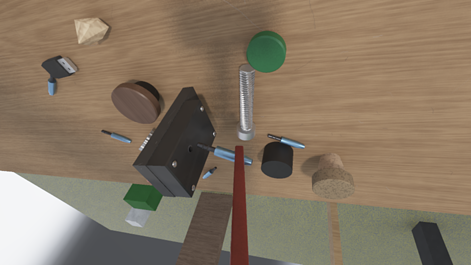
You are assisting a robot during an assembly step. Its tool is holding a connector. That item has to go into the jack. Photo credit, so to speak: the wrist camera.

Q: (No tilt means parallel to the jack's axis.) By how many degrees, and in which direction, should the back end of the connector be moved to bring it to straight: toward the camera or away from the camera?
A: 7°, toward the camera
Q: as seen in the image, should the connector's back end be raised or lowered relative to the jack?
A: it should be raised.
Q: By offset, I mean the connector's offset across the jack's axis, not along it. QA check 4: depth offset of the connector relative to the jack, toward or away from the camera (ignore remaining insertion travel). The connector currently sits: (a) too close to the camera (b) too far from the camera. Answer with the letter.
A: a
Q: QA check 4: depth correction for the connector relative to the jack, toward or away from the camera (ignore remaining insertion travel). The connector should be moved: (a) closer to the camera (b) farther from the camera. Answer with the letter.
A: b
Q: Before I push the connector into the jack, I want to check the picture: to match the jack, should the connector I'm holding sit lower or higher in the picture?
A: lower
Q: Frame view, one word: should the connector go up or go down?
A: down
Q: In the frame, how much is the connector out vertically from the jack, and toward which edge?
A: 3.4 mm, toward the top edge
